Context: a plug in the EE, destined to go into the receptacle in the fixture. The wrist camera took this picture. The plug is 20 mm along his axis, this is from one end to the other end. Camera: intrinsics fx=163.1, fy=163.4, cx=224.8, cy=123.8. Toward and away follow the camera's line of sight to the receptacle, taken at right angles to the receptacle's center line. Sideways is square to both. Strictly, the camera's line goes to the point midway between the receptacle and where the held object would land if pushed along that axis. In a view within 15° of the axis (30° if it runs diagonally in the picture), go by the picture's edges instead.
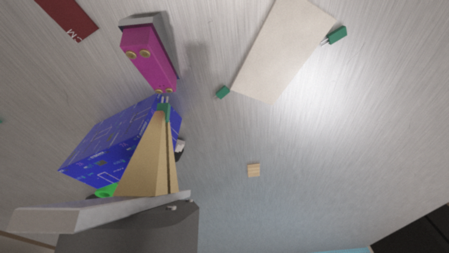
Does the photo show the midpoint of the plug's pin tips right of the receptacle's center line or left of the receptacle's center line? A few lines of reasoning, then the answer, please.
Leading end at [165, 96], receptacle at [161, 86]
Gap along the axis ≈ 20.6 mm
Pushed straight in, it lands at [166, 74]
Its miss has a component of 4.2 px right
Scale that way ≈ 1.3 px/mm
Offset = 4.2 / 1.3 = 3.2 mm
=> Right
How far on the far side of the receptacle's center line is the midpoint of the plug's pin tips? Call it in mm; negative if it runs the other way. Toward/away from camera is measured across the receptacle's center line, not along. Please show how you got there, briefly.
Leading end at [165, 96], receptacle at [161, 86]
Gap along the axis ≈ 20.6 mm
Pushed straight in, it lands at [166, 74]
Its miss has a component of 12.4 px towards the camera
Scale that way ≈ 0.74 px/mm
Offset = 12.4 / 0.74 = 16.8 mm
=> -16.8
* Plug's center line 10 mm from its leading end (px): [163, 108]
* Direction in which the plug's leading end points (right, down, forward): [-0.02, -0.94, 0.35]
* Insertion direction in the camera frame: [-0.08, -0.92, 0.38]
